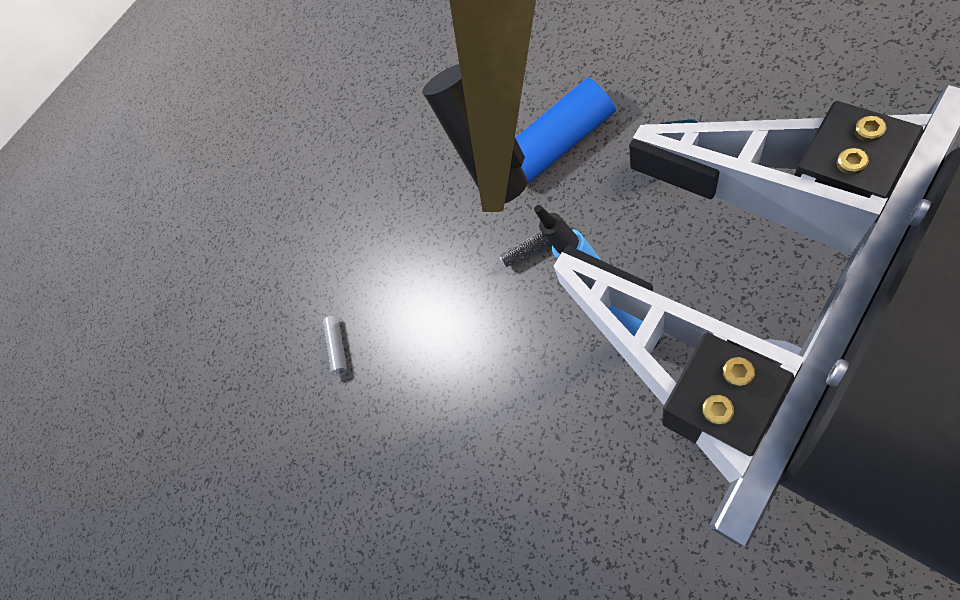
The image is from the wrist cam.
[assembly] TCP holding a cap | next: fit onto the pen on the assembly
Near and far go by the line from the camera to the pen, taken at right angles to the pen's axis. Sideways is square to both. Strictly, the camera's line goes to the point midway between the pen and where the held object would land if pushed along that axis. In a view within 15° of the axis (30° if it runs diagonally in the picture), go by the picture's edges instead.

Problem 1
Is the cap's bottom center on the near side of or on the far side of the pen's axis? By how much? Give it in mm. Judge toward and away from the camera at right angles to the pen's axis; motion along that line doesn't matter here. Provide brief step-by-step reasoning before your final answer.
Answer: Bottom at (506, 190), pen at (537, 208)
Gap along the axis ≈ 12.9 mm
Pushed straight on, it lands at (525, 211)
Its miss has a component of 5.5 px to the far side
Scale that way ≈ 2.48 px/mm
Offset = 5.5 / 2.48 = 2.2 mm
Answer: far side, 2.2 mm

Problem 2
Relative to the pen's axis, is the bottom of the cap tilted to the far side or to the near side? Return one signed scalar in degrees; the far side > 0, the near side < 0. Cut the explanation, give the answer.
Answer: -17

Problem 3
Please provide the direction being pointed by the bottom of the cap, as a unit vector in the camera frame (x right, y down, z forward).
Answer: [0.45, 0.67, 0.59]

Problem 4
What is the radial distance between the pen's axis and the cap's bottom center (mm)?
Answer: 4.2 mm
